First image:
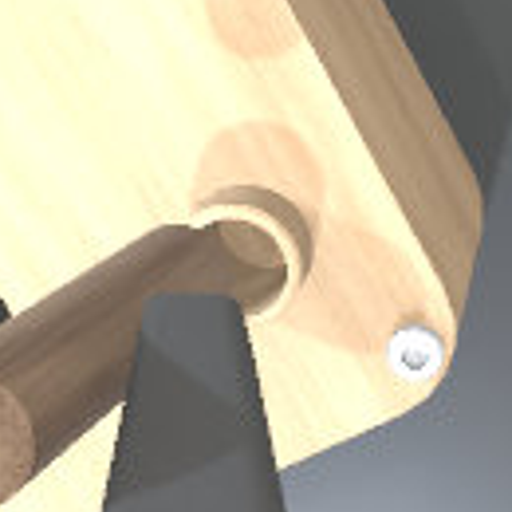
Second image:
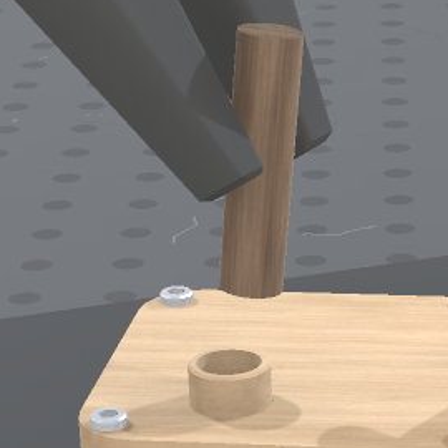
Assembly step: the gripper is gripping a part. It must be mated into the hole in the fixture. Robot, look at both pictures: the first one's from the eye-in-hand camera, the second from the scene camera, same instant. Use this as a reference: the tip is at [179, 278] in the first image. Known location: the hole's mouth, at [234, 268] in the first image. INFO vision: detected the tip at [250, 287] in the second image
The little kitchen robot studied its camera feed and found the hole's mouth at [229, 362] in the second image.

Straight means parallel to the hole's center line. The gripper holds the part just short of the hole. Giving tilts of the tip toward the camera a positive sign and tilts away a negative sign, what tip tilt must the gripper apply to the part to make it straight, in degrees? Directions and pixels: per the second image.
-2.0°

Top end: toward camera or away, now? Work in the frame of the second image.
away

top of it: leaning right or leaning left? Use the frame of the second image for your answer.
right

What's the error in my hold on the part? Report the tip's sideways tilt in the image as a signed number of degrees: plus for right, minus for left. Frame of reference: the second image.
-6.8°

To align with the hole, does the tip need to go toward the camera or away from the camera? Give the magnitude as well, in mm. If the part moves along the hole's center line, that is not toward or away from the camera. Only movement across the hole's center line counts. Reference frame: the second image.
0.6 mm away
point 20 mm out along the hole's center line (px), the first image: [181, 348]
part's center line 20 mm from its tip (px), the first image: [84, 348]
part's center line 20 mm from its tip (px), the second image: [260, 158]
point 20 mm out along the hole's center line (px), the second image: [222, 237]
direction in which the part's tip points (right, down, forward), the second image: [-0.12, 0.92, 0.38]
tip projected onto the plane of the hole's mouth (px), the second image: [254, 362]
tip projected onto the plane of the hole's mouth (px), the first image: [212, 234]
